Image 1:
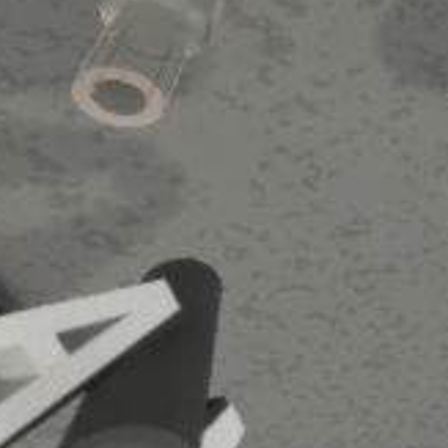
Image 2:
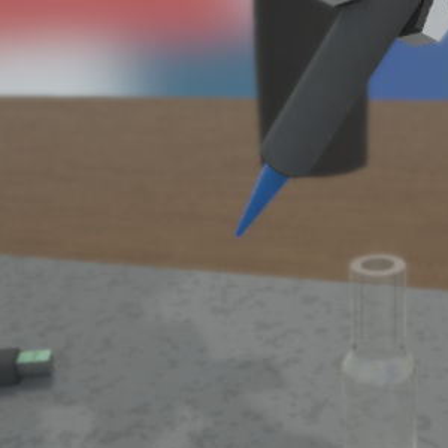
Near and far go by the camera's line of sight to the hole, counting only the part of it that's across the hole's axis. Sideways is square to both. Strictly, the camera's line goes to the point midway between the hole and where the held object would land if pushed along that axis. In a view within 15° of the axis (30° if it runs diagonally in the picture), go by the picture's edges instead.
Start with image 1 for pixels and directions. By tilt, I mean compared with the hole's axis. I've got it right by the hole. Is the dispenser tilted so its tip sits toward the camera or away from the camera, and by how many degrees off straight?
Tip away from the camera, 34°
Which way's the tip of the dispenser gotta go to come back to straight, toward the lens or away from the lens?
Toward
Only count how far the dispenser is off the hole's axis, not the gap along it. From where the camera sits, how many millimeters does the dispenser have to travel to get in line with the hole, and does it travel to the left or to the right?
17.5 mm, to the left
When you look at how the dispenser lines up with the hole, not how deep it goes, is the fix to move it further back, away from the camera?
No
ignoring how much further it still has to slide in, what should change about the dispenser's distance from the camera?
make it closer
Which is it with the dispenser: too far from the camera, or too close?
Too far from the camera, 24.9 mm.
